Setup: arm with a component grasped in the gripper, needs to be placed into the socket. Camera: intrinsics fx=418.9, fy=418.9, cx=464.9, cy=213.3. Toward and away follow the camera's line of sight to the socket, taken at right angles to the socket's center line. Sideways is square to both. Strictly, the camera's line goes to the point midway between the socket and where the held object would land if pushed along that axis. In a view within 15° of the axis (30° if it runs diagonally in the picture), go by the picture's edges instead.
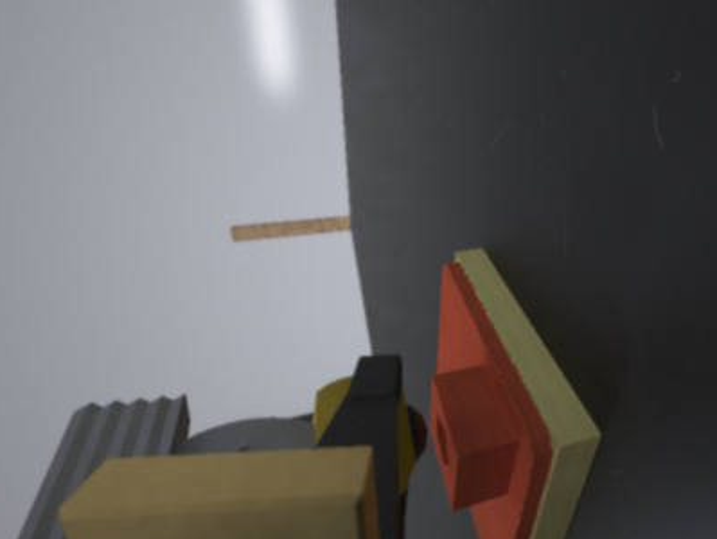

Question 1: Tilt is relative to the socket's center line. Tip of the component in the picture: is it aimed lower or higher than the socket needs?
lower
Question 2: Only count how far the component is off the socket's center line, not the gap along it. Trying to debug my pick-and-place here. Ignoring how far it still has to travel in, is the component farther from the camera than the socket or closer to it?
Closer
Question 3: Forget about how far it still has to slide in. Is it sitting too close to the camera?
Yes
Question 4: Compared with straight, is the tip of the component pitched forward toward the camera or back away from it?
The tip is pitched back away from the camera.
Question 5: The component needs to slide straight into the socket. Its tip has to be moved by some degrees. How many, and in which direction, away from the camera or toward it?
8 degrees, toward the camera.
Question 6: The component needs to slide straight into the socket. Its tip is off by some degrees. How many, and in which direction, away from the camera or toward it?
8 degrees, away from the camera.
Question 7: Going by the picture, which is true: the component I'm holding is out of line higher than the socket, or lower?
higher
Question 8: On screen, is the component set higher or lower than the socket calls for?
higher
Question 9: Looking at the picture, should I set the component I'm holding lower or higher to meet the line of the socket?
lower
